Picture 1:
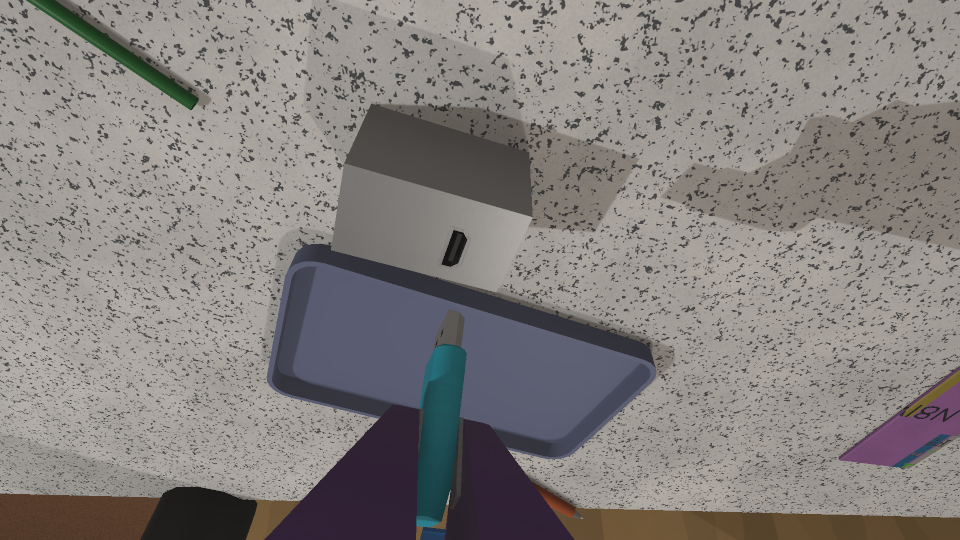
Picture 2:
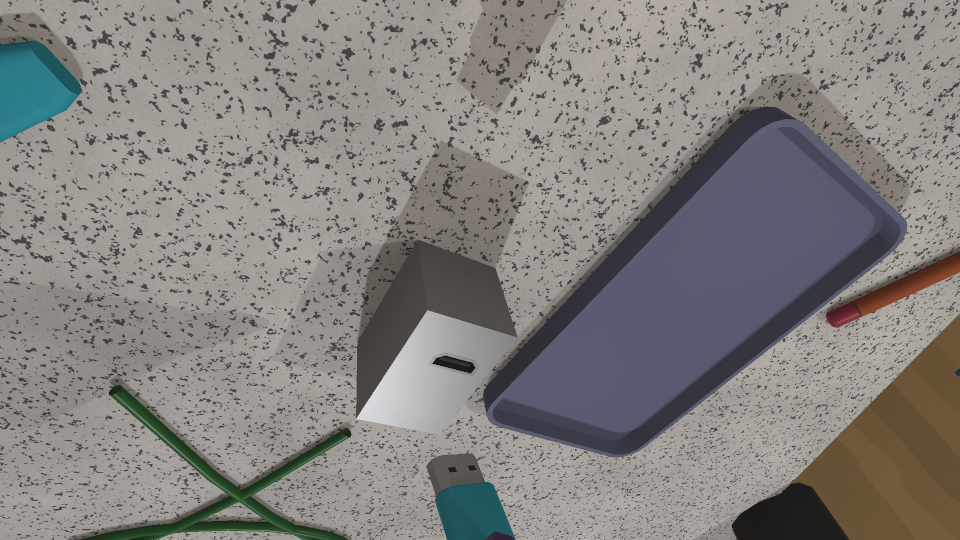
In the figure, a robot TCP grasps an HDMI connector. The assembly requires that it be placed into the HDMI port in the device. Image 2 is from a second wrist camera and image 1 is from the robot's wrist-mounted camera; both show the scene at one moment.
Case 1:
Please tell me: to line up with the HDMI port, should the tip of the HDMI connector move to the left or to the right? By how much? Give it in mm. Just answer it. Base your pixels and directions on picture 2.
5.1 mm right

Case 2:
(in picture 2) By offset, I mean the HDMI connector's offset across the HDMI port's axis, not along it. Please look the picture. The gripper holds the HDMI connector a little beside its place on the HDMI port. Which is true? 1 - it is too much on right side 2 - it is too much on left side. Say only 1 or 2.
2

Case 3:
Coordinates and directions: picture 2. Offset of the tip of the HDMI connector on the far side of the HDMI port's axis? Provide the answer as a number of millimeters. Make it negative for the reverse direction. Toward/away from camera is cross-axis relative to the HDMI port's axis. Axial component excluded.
-3.6

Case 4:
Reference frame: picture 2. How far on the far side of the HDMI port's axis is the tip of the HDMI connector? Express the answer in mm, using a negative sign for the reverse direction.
-3.6

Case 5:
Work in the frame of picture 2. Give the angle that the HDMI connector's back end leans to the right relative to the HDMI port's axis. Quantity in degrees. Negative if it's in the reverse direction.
11

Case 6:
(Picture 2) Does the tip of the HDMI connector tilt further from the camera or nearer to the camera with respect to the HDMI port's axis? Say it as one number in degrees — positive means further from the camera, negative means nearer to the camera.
-6

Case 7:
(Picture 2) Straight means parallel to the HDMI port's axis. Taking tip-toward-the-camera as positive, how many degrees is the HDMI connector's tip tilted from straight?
6 degrees
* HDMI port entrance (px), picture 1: (454, 249)
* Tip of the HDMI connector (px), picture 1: (450, 324)
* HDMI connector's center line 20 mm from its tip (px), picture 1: (439, 405)
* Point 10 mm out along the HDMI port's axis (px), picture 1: (452, 272)
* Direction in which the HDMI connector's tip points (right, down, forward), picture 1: [0.09, -0.82, 0.57]
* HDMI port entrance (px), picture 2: (455, 363)
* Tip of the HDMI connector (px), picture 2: (452, 458)
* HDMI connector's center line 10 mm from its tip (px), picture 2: (465, 495)
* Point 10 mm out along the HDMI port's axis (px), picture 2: (459, 388)
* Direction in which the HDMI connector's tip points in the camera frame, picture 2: [-0.36, -0.66, 0.66]
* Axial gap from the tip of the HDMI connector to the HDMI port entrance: 34.6 mm
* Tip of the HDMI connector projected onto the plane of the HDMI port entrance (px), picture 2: (438, 359)
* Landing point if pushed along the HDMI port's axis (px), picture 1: (461, 234)
